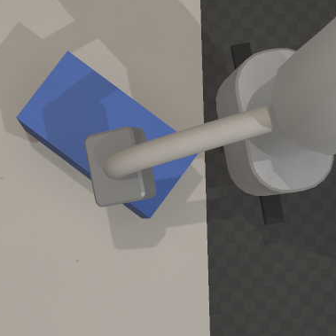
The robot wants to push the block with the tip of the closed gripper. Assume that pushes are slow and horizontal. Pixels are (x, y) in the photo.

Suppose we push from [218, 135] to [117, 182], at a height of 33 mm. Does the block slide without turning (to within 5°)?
No
